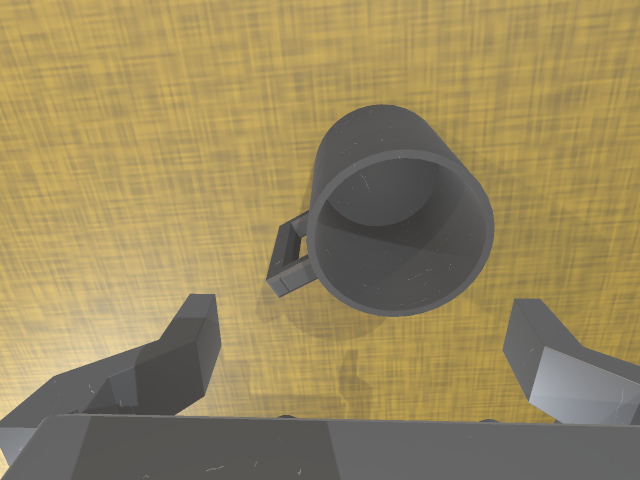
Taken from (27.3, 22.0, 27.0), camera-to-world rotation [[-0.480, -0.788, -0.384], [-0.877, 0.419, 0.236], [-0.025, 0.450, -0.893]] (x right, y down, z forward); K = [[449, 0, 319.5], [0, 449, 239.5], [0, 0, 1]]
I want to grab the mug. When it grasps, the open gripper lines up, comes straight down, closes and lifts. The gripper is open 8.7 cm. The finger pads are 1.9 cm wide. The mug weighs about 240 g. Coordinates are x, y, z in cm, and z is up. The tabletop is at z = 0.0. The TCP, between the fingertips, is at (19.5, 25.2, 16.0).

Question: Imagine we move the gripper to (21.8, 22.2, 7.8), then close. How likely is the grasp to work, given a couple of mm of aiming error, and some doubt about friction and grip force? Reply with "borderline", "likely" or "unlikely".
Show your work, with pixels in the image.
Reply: Open fingertips: (288, 139) and (491, 141)
Their height above the table: 7.8 cm
Way in: clear.
The fingers overlap it by 2.0 cm from their tips.
They meet a corner or a slope.
That's too steep for friction to hold.
Answer: unlikely

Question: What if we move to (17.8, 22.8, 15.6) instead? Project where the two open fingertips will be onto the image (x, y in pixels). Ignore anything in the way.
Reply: (314, 321) and (594, 326)

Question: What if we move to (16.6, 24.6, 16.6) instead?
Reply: (281, 393) and (562, 398)

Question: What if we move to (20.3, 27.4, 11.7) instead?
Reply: (186, 260) and (408, 263)

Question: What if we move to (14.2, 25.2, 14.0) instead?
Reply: (307, 387) and (533, 391)

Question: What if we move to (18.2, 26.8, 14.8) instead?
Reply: (208, 342) and (459, 347)

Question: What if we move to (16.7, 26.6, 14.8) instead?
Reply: (238, 371) and (482, 375)
